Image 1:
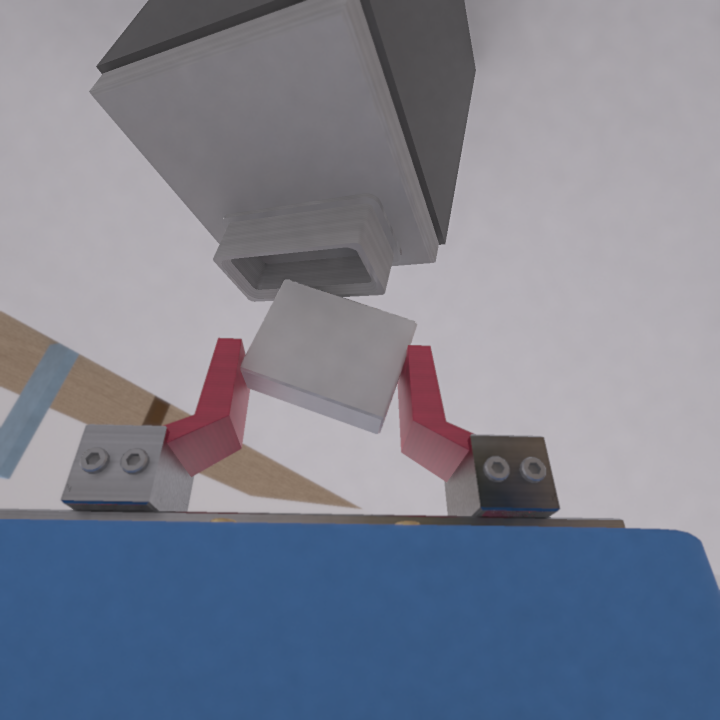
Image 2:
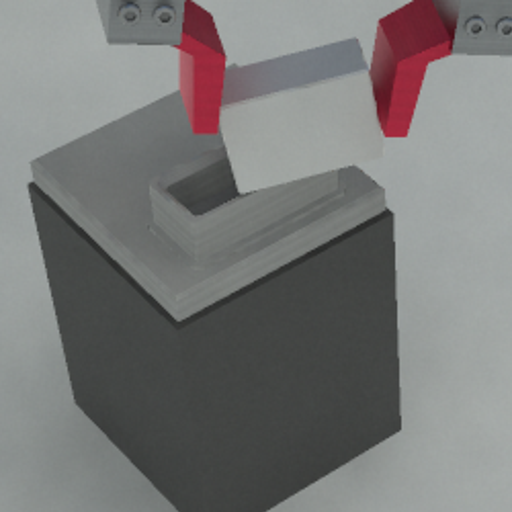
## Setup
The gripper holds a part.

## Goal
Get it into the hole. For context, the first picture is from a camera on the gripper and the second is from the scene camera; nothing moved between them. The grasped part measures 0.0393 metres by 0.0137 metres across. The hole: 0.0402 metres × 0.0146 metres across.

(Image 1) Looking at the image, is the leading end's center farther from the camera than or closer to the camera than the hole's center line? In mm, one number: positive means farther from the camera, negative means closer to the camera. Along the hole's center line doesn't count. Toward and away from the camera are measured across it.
3
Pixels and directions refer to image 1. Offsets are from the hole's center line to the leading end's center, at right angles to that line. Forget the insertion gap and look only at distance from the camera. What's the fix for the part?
Move it toward the camera.
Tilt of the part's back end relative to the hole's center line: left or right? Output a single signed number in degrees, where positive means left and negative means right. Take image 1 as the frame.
7
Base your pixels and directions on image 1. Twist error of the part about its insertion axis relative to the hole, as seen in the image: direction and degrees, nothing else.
clockwise 25°
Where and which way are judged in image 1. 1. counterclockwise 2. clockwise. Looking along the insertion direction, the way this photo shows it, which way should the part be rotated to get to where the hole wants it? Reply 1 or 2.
1
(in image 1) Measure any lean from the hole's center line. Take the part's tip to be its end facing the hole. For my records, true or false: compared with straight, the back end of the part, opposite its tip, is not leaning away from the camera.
False
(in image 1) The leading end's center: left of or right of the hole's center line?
right
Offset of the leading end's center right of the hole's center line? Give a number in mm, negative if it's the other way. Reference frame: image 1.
17
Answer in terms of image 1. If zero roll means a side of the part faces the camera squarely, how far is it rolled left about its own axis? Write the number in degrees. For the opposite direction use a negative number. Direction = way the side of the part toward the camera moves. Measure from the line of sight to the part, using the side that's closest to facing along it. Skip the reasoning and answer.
10
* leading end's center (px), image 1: (349, 311)
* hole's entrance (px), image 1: (297, 276)
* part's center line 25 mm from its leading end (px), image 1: (317, 386)
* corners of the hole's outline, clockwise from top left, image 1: (226, 264), (352, 252), (371, 288), (253, 295)
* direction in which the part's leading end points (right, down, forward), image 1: [0.33, -0.84, 0.42]
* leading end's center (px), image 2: (307, 159)
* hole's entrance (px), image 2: (243, 164)
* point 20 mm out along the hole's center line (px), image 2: (236, 104)
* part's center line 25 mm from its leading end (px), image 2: (290, 87)
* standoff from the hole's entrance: 4 mm
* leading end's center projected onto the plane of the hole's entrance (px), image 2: (308, 170)
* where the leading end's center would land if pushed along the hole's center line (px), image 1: (352, 301)
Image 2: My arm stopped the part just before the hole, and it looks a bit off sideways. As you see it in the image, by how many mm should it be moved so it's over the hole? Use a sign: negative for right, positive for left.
+17 mm
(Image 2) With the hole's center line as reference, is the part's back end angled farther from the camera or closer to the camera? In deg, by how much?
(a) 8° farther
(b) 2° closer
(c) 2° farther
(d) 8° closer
b
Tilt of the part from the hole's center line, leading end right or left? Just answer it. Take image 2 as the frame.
right
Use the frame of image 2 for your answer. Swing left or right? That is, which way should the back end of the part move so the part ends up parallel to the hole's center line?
right
